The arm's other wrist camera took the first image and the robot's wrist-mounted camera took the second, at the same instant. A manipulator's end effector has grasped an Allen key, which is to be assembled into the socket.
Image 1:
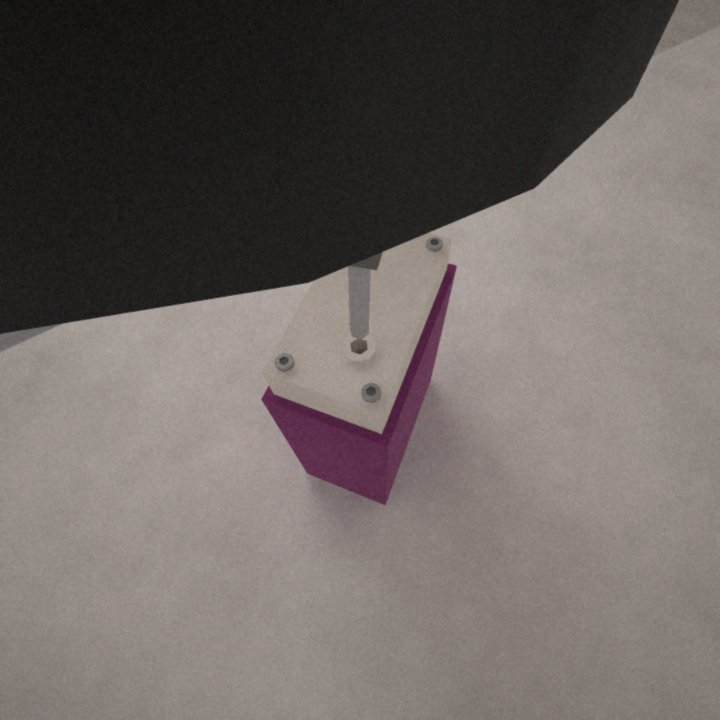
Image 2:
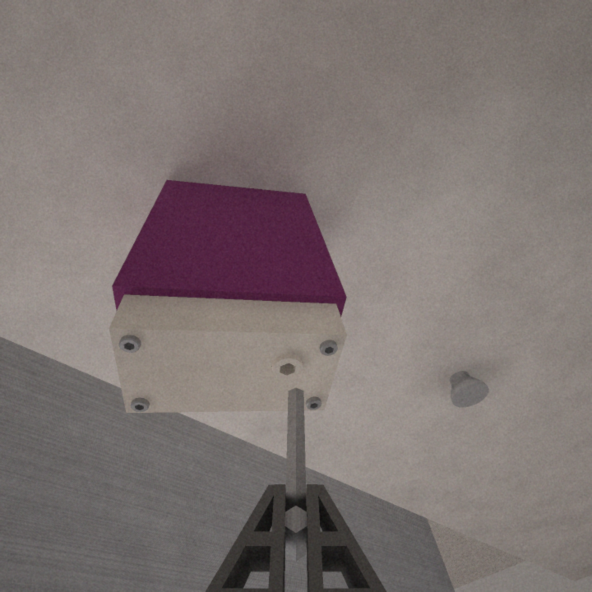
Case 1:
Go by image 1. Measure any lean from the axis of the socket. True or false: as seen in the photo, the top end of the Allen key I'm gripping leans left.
False
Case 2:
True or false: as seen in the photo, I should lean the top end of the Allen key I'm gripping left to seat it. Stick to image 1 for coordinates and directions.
True
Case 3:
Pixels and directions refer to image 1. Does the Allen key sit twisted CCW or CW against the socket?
It sits twisted 8° CCW.
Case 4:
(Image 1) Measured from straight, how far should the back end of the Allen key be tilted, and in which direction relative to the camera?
6°, toward the camera
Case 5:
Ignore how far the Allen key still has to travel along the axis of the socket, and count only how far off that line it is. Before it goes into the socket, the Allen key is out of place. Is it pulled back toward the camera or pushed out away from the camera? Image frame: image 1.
Pulled back
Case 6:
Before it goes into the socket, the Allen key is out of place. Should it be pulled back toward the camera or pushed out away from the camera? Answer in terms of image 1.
Pushed out
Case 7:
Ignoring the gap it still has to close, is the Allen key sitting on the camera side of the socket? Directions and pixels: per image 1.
Yes
